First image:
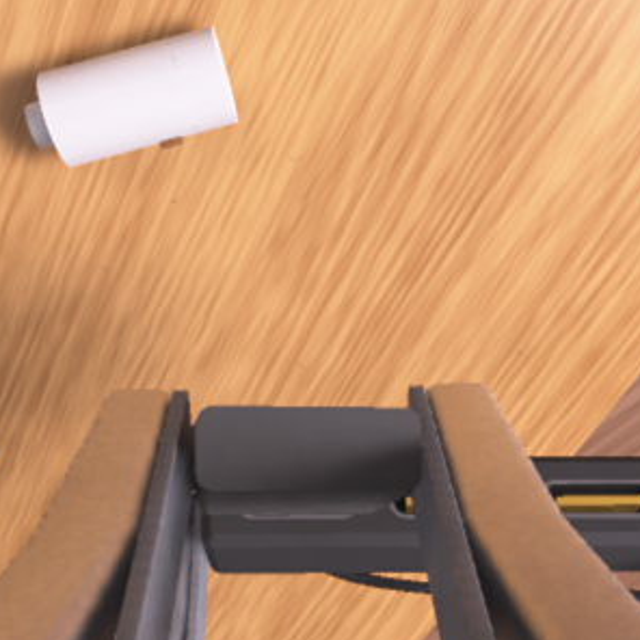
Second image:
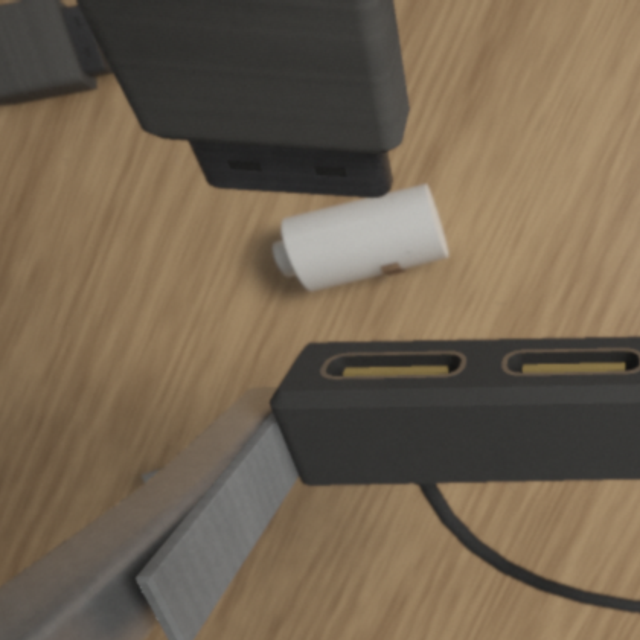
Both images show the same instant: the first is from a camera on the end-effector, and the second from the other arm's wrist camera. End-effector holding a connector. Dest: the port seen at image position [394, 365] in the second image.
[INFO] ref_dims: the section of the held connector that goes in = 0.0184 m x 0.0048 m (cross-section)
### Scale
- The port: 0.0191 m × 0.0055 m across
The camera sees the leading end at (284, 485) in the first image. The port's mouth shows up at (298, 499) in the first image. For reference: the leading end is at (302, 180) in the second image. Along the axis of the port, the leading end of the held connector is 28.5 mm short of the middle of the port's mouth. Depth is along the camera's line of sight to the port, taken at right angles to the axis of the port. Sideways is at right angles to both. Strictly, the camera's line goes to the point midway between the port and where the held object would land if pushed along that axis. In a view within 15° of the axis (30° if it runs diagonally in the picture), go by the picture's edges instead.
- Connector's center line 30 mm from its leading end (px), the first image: (304, 457)
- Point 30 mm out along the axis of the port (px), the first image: (295, 417)
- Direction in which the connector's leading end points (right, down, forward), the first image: [-0.11, 0.10, 0.99]
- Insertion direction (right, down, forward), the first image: [-0.01, 0.39, 0.92]
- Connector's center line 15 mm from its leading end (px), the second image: (251, 22)
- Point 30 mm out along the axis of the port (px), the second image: (339, 139)
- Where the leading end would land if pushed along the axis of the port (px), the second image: (366, 404)
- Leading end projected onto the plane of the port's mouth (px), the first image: (288, 554)
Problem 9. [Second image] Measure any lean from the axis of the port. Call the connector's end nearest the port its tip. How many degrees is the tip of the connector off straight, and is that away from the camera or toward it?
18°, away from the camera
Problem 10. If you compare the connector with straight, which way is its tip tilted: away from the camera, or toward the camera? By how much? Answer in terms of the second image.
Away from the camera, 18 degrees
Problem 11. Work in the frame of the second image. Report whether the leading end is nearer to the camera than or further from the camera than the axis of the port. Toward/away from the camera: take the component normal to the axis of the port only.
Nearer
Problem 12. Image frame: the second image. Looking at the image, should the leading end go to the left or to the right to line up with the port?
Right
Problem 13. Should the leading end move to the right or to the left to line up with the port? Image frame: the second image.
Right
